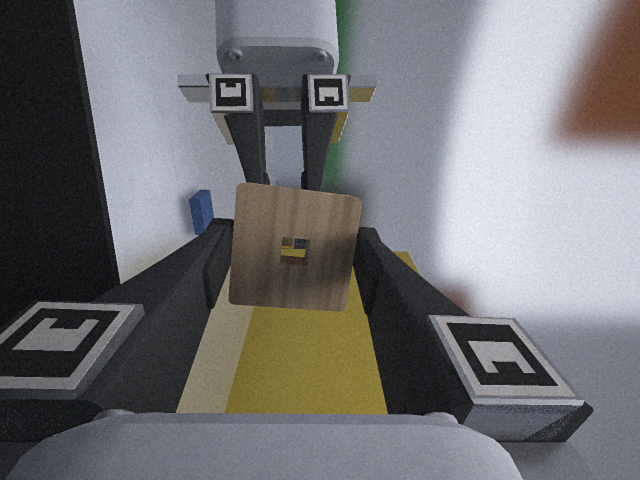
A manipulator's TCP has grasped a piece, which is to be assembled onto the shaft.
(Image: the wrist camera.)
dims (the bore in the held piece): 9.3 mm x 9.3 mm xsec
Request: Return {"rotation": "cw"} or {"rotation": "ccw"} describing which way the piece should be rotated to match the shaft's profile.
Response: {"rotation": "ccw"}

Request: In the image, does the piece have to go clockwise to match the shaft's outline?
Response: No.

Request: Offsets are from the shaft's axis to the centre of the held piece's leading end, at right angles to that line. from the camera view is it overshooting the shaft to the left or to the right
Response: to the right

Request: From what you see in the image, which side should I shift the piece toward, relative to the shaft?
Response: The left

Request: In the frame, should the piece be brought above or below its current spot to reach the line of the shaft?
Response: Above

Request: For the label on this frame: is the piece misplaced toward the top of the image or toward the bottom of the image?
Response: Bottom

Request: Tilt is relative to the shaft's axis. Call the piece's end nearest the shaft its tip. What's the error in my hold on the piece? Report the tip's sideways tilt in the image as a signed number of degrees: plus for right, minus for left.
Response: -2.9°

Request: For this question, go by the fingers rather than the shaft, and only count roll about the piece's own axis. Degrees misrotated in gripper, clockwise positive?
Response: +3.3°

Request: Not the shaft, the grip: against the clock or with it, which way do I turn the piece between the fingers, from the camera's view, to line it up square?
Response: against
